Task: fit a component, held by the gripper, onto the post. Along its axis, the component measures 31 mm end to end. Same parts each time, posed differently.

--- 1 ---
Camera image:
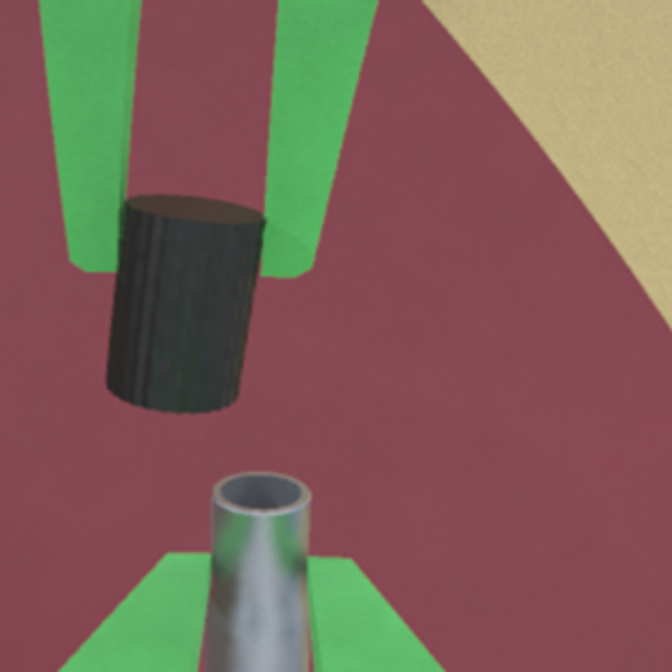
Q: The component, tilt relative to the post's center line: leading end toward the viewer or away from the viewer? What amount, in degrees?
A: away, 2 deg
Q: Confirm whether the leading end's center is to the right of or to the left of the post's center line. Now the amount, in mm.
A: left, 15.9 mm

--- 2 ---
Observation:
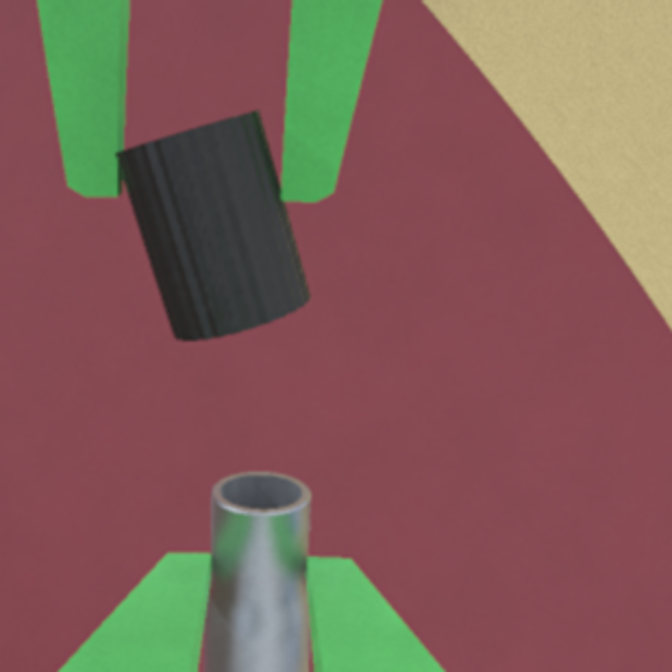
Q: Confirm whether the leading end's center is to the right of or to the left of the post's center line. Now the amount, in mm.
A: left, 4.3 mm

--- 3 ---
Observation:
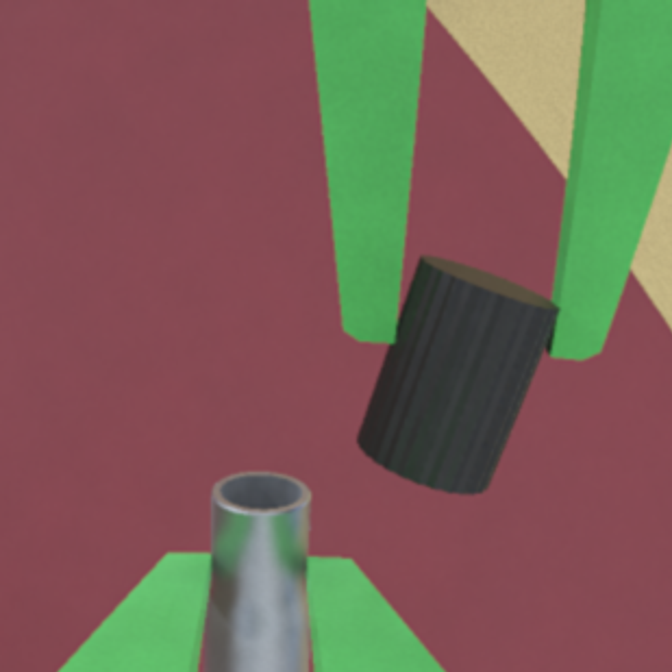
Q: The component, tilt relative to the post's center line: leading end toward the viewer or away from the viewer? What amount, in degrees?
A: toward, 2 deg
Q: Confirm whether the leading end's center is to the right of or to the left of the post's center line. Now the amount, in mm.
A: right, 27.1 mm
